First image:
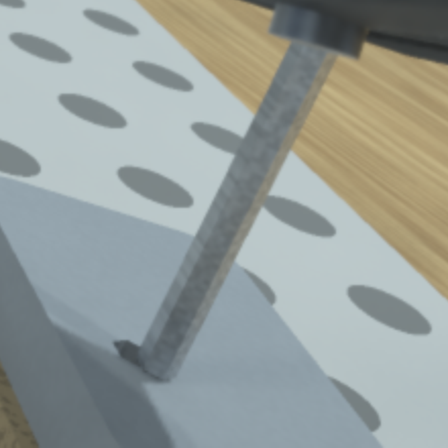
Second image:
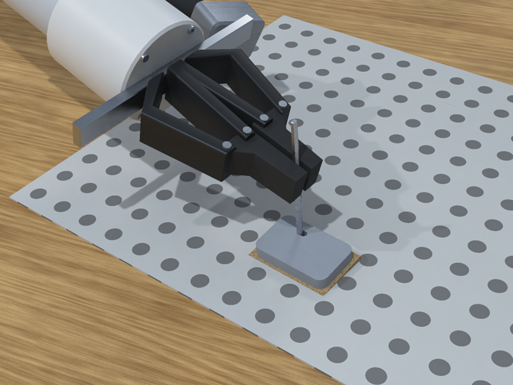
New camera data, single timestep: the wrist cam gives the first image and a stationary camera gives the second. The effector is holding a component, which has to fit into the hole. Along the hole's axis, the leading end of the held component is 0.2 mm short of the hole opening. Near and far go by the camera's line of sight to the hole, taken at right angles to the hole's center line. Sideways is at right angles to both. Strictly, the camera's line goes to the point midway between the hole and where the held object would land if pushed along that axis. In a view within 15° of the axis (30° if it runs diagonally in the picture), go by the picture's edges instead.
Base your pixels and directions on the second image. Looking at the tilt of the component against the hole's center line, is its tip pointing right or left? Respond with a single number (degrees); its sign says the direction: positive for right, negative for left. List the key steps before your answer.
Tip at x=299, y=232
50 mm back along its center line: x=296, y=160
If it were straight, that would be at x=294, y=162
The difference has a component of 1.8 px right
At about 2.01 px/mm, that's 1.8 / 2.01 = 0.9 mm
Its back end leans asin(0.9 / 50) = 1° that way, so its tip points left
Answer: -1

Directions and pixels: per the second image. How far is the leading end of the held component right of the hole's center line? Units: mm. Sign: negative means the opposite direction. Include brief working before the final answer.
Tip at x=299, y=232, hole at x=303, y=233
Gap along the axis ≈ 0.2 mm
Pushed straight in, it lands at x=299, y=233
Its miss has a component of 3.7 px left
Scale that way ≈ 1.86 px/mm
Offset = 3.7 / 1.86 = 2.0 mm
Answer: -2.0

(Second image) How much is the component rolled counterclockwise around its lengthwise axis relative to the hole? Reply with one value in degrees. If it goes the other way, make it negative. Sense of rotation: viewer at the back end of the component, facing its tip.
-1

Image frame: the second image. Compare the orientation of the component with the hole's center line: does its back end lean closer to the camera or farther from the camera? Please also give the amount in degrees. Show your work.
If it were straight, the component would be seen about 44° from end-on
It's seen about 46° from end-on
Its back end leans 46 - 44 = 2° farther from the camera, so its tip points closer to the camera
Answer: Farther, 2°
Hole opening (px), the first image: x=136, y=354
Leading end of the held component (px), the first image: x=154, y=369
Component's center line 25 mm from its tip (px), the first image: x=290, y=96
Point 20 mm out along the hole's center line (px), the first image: x=248, y=143
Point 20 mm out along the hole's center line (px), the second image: x=301, y=206
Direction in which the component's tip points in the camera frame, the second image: [0.07, 0.75, 0.65]
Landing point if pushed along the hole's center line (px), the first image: x=153, y=371
